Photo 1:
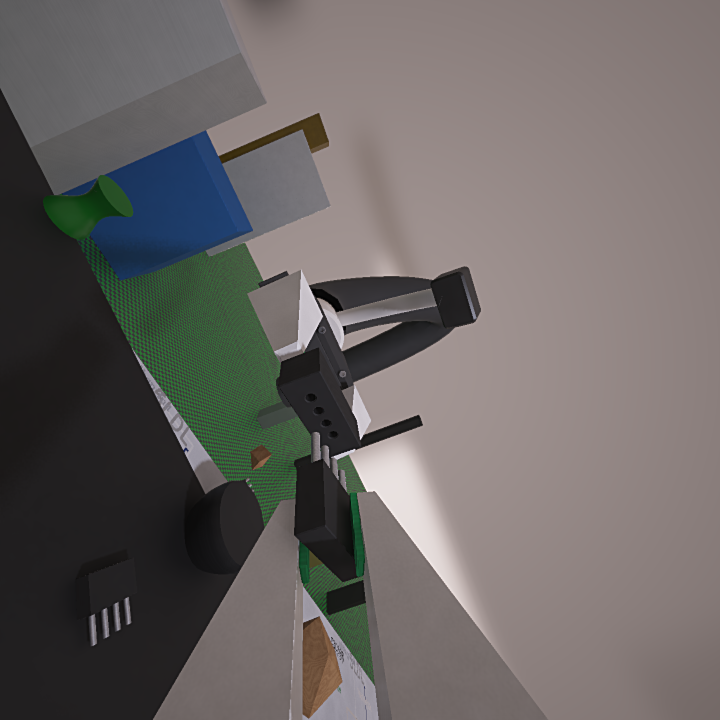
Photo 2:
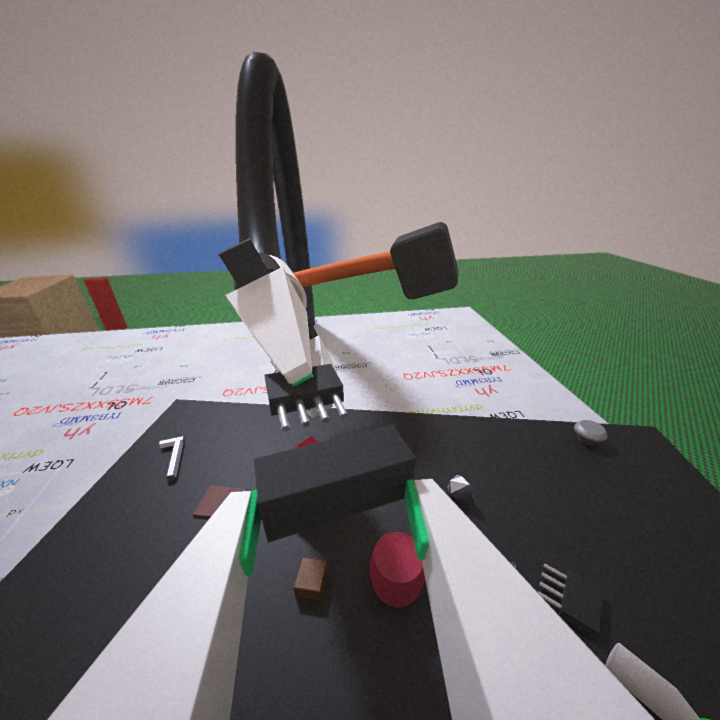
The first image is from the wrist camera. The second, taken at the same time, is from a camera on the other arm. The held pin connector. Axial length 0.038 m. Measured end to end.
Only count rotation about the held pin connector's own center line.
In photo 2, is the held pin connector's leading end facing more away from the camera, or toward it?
toward

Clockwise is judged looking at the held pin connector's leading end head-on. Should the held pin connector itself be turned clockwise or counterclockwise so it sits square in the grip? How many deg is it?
22.0° counterclockwise
